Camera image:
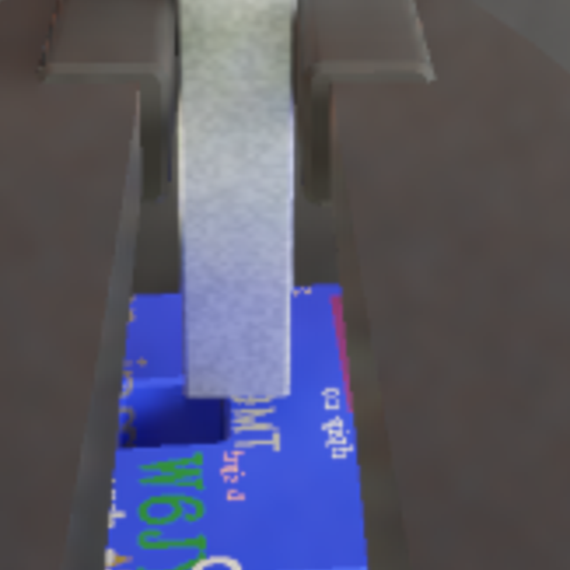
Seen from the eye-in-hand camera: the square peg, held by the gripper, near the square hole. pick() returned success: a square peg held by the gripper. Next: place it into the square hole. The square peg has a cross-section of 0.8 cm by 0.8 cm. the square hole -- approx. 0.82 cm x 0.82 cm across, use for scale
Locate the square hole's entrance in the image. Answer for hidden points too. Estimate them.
(170, 410)
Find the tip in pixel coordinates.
(236, 356)
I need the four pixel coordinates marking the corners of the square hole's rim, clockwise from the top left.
(117, 383), (222, 377), (225, 439), (115, 445)
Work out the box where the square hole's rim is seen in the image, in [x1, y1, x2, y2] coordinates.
[115, 377, 225, 445]
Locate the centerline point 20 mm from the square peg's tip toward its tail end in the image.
(235, 162)
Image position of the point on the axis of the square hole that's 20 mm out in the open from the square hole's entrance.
(156, 170)
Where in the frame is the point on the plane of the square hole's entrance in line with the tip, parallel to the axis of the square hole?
(237, 395)
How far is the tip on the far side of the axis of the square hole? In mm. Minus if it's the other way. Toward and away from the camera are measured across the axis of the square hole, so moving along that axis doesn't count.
+1.5
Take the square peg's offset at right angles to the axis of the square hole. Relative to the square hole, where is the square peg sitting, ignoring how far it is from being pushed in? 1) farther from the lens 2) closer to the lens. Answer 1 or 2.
1
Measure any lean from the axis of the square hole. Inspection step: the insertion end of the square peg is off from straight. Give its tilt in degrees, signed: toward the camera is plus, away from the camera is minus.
-17°
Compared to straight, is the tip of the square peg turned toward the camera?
No
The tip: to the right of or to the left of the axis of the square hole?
right
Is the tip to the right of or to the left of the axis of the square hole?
right
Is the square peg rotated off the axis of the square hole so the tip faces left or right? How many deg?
1 degree left
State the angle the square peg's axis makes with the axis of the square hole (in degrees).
17
